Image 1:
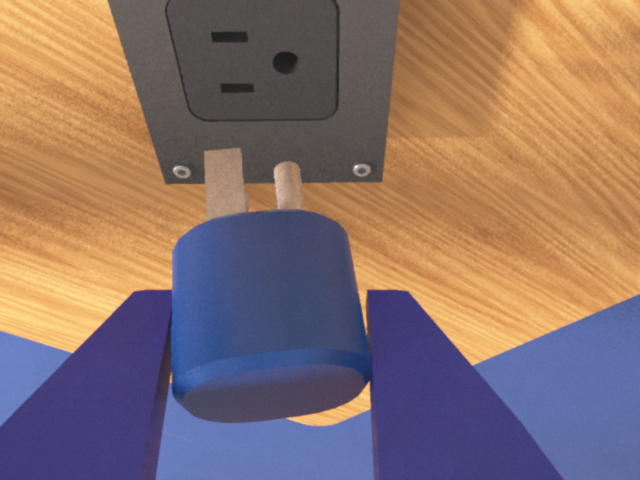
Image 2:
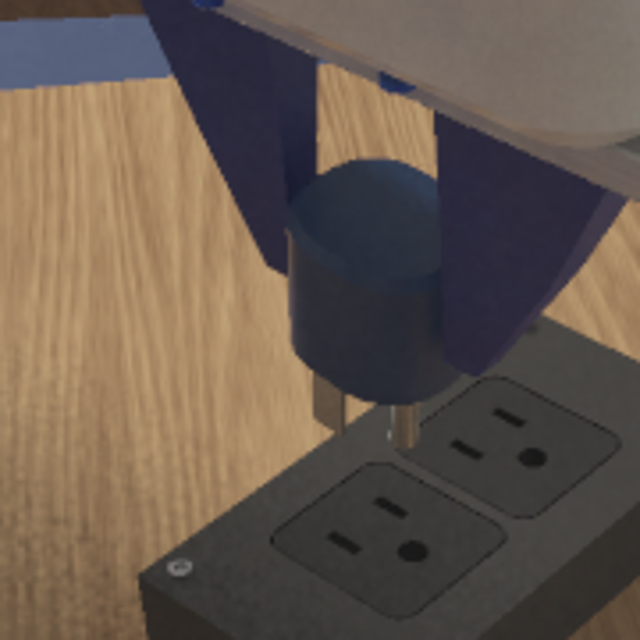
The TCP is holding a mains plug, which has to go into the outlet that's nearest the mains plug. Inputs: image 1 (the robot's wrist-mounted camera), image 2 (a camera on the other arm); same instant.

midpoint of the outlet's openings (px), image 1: [258, 63]
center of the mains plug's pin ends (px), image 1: [255, 171]
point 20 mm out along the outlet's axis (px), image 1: [251, 128]
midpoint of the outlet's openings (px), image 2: [388, 537]
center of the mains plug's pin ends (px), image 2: [378, 422]
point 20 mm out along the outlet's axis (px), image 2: [387, 449]
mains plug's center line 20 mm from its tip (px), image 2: [381, 333]
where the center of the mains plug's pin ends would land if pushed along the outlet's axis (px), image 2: [380, 548]
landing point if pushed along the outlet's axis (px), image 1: [263, 76]

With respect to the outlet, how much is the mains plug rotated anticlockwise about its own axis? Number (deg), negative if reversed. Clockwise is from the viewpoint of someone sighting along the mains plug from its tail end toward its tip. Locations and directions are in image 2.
-1

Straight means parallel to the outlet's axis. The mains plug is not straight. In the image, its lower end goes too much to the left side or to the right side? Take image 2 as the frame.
left

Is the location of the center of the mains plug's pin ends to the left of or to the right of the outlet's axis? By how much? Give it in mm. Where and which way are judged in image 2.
2 mm left

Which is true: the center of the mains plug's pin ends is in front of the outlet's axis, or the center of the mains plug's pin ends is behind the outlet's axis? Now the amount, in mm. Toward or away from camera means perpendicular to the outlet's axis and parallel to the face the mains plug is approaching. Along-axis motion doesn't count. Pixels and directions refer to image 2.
3 mm in front

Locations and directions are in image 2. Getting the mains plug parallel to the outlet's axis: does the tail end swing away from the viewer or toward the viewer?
away

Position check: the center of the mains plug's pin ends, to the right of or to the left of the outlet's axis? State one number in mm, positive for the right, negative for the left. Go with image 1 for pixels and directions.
+1
